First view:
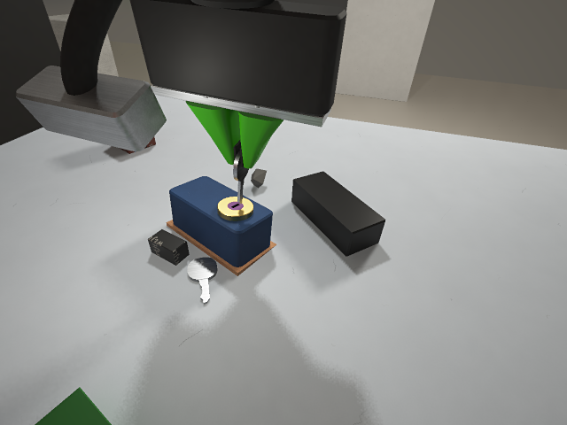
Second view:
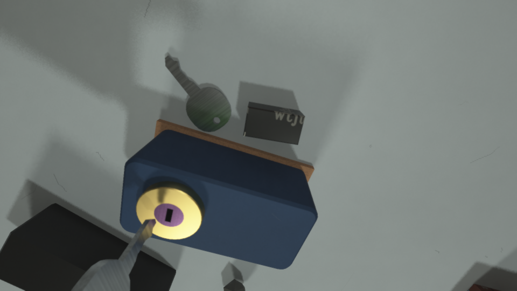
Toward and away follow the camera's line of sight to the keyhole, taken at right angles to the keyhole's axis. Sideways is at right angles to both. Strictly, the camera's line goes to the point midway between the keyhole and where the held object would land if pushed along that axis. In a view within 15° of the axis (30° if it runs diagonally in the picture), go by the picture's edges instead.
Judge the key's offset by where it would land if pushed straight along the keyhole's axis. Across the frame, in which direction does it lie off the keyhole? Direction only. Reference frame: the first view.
right
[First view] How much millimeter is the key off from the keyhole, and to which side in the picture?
3.7 mm to the right
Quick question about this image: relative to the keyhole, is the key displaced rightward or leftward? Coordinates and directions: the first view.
It's displaced rightward.
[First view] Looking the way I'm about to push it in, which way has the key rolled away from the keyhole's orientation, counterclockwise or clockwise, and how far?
Counterclockwise, 19.6°.
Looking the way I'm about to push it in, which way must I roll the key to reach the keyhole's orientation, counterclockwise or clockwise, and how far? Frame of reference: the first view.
Clockwise, 19.6°.
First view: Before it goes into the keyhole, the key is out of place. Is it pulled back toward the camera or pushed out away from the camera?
Pulled back
